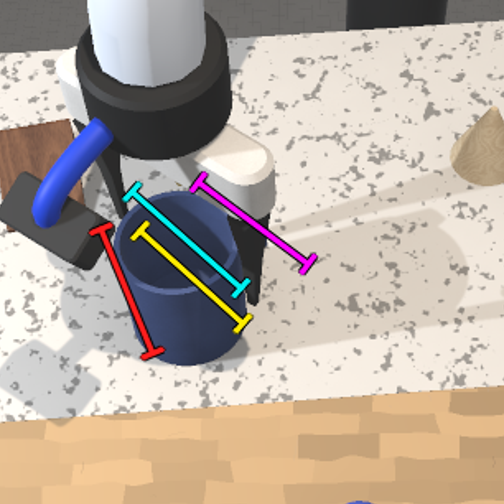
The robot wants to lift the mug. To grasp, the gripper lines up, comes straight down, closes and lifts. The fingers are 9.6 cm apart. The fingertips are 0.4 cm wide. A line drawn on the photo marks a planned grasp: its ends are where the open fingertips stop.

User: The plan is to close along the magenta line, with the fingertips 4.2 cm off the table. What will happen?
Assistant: It's held firmly, and lifts cleanly.
